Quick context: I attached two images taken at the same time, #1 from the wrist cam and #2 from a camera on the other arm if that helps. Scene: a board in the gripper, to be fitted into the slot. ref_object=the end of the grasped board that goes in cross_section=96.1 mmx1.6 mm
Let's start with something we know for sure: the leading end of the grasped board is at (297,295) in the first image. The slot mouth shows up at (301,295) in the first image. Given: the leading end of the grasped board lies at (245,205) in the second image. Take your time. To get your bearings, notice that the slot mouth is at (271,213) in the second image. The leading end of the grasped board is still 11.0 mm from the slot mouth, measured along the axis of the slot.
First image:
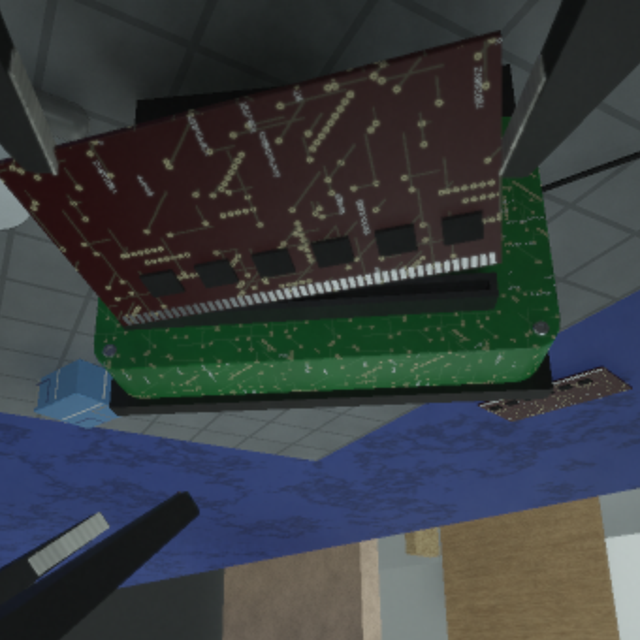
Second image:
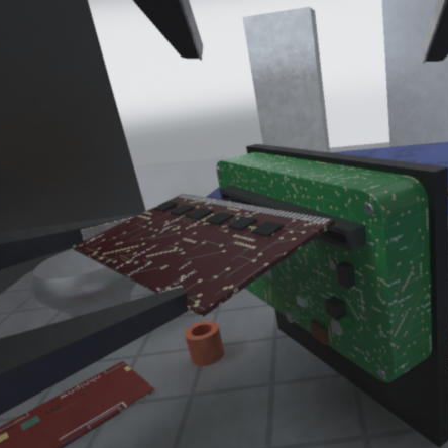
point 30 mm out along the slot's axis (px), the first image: (288,224)
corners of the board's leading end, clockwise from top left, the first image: (132,320), (489,260), (490,265), (132,325)
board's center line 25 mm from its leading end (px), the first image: (266,221)
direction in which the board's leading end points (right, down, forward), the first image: [0.29, 0.43, 0.86]
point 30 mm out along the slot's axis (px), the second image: (204,234)
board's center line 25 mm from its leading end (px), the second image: (193,234)
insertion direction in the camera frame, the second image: [0.80, -0.31, 0.52]
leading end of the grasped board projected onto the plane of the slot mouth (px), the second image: (268,198)
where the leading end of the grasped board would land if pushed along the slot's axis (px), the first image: (301,317)
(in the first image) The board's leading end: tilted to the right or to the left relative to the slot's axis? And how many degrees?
right, 9°
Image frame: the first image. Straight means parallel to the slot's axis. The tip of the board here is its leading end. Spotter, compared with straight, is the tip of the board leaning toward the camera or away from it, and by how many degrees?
Toward the camera, 10°
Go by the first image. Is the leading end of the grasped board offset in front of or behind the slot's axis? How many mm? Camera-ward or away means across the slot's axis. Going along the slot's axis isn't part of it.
in front, 6.4 mm
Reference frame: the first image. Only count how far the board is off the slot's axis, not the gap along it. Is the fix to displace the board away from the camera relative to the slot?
Yes
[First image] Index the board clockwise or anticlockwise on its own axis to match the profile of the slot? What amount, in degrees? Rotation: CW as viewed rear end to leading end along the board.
0°
